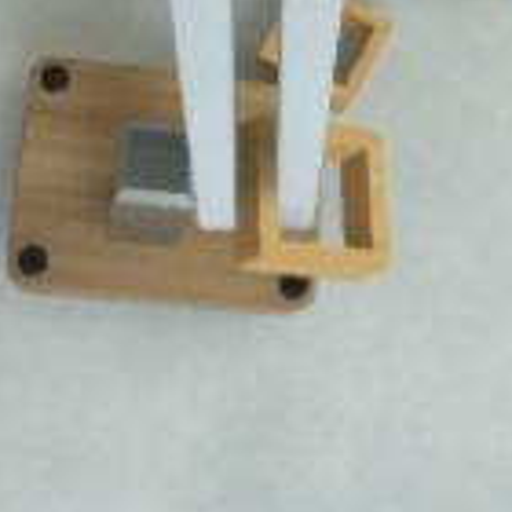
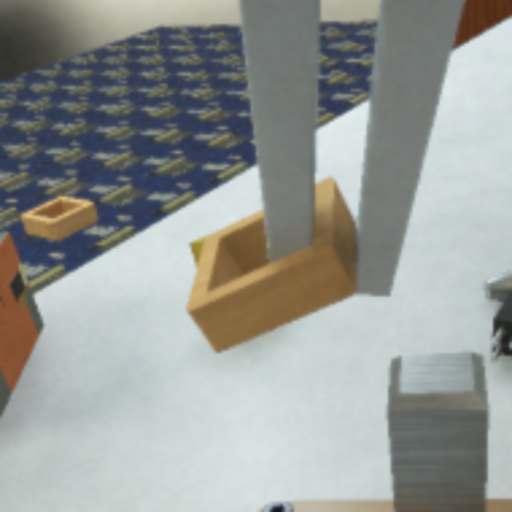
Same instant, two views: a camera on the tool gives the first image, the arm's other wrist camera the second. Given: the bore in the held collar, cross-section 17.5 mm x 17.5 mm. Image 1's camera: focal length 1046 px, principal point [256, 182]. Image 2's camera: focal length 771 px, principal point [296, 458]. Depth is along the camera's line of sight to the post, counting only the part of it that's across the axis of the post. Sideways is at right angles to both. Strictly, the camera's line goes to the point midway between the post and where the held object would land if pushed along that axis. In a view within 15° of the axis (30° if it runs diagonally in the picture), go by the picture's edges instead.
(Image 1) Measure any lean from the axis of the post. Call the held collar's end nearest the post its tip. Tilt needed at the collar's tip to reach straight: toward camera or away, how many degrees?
Away, 13.4°
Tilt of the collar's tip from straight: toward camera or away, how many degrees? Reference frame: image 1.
Toward, 13.4°
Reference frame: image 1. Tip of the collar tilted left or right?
Left
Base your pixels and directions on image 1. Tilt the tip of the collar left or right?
Right
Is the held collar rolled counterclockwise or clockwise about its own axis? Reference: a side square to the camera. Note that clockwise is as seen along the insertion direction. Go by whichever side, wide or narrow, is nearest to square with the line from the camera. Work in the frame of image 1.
Clockwise
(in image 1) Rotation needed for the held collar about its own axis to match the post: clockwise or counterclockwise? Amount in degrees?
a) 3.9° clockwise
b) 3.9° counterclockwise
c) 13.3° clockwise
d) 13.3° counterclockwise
a
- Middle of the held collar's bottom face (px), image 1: [297, 205]
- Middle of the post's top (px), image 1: [159, 161]
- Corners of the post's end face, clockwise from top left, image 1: [130, 128], [192, 135], [187, 195], [124, 188]
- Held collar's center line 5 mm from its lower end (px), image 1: [313, 197]
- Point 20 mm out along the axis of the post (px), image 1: [168, 129]
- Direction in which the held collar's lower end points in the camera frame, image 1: [-0.48, 0.27, 0.83]
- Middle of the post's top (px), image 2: [436, 372]
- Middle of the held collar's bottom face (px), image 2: [287, 284]
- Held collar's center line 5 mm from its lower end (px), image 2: [272, 259]
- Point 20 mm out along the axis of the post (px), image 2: [433, 251]
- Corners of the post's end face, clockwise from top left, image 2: [401, 355], [471, 351], [474, 390], [399, 393]
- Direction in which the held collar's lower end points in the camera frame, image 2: [0.46, 0.66, 0.59]
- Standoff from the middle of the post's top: 12.3 mm
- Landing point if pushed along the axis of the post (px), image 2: [298, 351]
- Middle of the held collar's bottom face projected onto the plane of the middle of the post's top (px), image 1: [283, 219]
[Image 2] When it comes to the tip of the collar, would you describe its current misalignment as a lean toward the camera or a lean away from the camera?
Away
